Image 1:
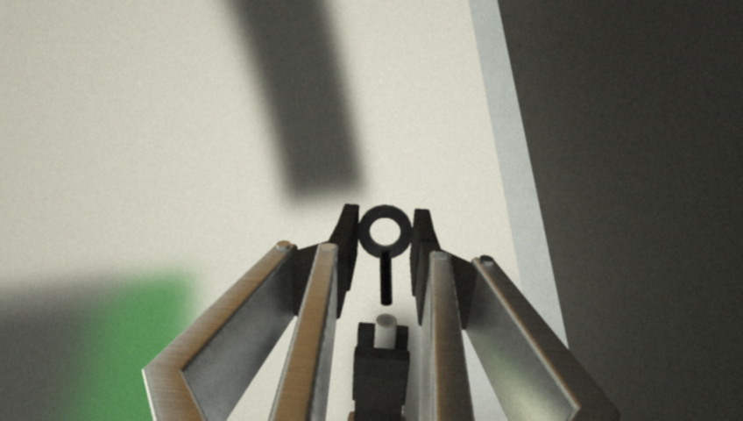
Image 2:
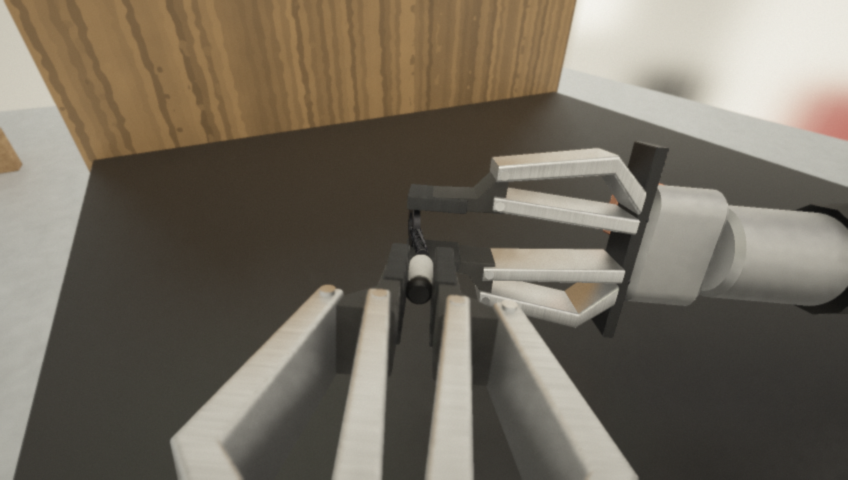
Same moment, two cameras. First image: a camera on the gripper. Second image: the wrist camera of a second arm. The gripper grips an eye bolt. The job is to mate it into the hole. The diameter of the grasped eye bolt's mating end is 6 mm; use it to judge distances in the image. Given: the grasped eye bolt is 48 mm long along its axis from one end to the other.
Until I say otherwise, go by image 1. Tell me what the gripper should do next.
Swing the eye bolt's back end 5° right and 10° closer to the camera, pivoting on its tip. Move the eye bolt 1 mm right. Then push it straight in.
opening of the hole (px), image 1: (386, 320)
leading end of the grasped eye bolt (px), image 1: (386, 303)
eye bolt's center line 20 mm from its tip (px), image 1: (385, 263)
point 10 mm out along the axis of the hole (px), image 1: (387, 303)
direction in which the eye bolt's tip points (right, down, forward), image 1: [0.03, 0.98, 0.21]
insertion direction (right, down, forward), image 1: [-0.05, 0.92, 0.38]
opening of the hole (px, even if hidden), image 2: (421, 265)
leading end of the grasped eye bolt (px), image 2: (422, 255)
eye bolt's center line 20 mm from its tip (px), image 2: (417, 236)
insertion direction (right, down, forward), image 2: [-0.03, 0.36, -0.93]
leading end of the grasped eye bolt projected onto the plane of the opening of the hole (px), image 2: (421, 264)
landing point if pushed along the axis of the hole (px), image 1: (385, 320)
